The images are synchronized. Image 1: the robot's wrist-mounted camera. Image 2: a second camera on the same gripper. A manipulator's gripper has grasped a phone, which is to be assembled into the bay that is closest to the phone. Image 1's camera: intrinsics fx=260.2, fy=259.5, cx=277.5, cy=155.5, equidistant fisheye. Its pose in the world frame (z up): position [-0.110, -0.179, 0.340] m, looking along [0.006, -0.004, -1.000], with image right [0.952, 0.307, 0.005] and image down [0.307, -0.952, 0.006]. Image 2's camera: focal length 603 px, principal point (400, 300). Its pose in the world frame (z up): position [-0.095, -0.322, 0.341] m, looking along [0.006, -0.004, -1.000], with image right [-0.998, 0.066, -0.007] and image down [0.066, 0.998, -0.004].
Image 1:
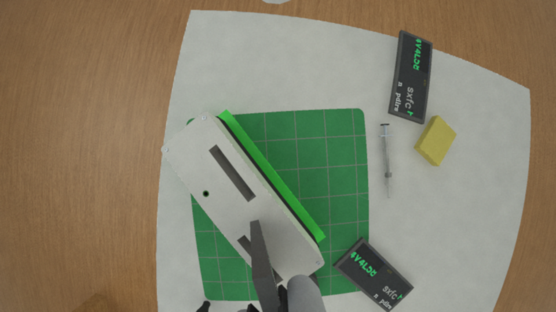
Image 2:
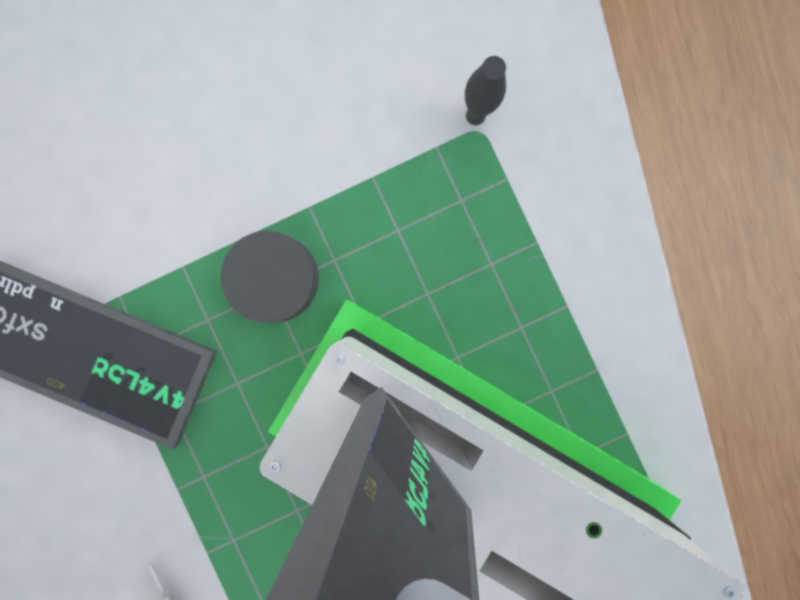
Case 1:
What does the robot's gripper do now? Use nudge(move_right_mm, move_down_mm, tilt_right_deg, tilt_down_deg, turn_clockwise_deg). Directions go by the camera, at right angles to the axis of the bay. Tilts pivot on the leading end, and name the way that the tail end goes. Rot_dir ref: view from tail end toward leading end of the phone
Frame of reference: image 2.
nudge(-2.6, -11.9, 4, -7, -24)
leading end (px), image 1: (262, 250)
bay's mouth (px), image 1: (260, 260)
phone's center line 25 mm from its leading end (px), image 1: (264, 258)
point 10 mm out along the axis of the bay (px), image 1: (259, 265)
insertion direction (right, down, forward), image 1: [0.00, -0.01, 1.00]
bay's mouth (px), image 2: (411, 421)
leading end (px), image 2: (417, 454)
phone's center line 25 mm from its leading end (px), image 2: (414, 481)
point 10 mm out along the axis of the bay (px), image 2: (411, 426)
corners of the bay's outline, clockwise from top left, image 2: (350, 370), (483, 450), (471, 471), (338, 391)
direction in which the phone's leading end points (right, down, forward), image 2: [0.08, -0.11, 0.99]
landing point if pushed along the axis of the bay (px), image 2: (417, 452)
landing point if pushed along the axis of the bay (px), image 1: (262, 249)

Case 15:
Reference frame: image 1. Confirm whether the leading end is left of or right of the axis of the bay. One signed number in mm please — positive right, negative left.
0
